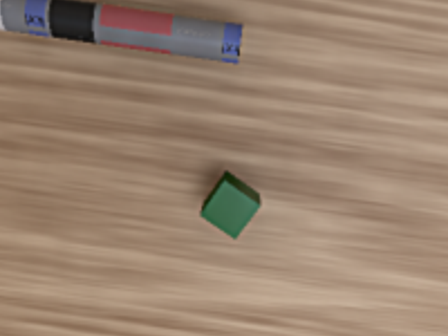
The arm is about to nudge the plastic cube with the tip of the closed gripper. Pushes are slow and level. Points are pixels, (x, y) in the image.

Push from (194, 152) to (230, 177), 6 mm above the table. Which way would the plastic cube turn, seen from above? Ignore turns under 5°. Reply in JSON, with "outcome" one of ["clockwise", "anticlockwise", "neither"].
{"outcome": "clockwise"}
